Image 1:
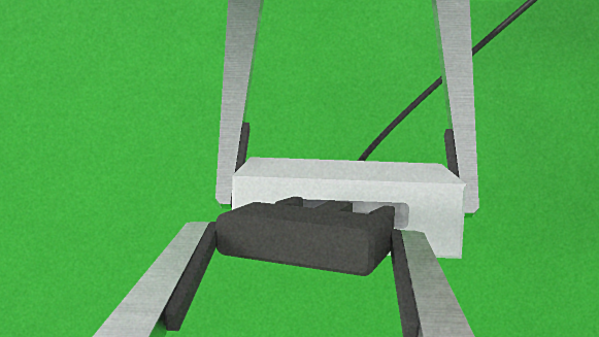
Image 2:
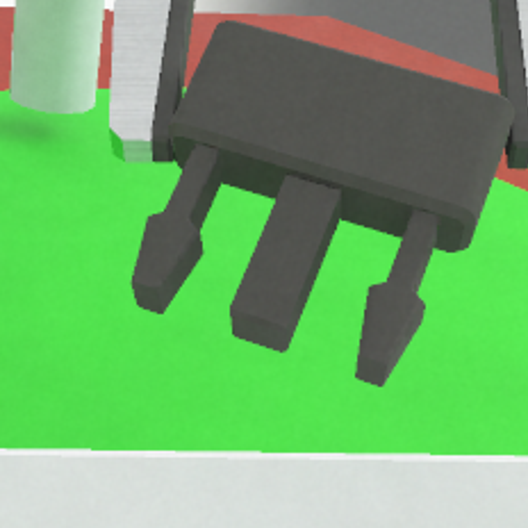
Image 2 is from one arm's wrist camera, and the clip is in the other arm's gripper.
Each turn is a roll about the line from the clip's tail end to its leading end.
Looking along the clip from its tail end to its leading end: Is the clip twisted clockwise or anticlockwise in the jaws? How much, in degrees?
0.1° clockwise
